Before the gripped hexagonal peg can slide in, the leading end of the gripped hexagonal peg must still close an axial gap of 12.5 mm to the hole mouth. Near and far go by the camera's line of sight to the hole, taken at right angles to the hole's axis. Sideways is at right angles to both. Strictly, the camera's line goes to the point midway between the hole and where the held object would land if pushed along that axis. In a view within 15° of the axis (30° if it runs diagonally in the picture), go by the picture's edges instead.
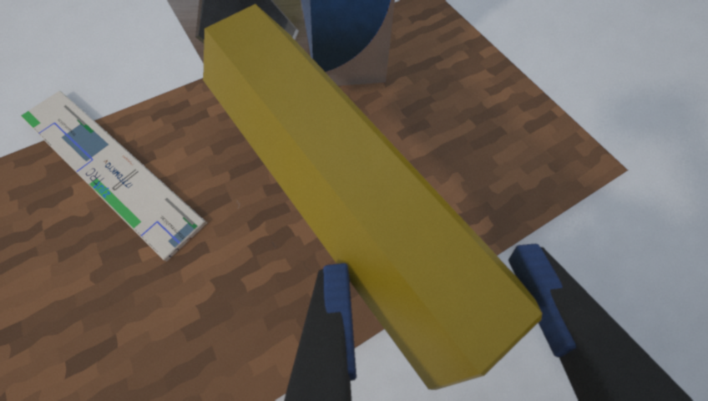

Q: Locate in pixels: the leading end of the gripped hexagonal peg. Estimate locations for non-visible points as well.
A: (246, 54)
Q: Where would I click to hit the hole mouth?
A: (247, 33)
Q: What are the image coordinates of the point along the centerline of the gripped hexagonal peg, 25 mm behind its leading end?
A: (278, 92)
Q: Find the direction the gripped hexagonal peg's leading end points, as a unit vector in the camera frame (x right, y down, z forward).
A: [-0.60, -0.74, 0.30]
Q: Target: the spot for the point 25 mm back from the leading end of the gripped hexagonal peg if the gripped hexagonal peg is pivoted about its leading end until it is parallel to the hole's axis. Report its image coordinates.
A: (242, 102)
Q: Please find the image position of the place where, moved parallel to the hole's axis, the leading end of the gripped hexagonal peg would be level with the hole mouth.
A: (247, 33)
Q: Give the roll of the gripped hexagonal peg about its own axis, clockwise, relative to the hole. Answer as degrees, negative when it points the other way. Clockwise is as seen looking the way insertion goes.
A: -1.1
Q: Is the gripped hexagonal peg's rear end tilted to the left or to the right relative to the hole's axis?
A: Right
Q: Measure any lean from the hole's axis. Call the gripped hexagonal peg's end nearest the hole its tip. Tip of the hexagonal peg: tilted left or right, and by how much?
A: Left by 29.8°
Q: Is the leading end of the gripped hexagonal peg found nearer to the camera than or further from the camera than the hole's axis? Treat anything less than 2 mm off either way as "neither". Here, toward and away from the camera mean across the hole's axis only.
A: neither
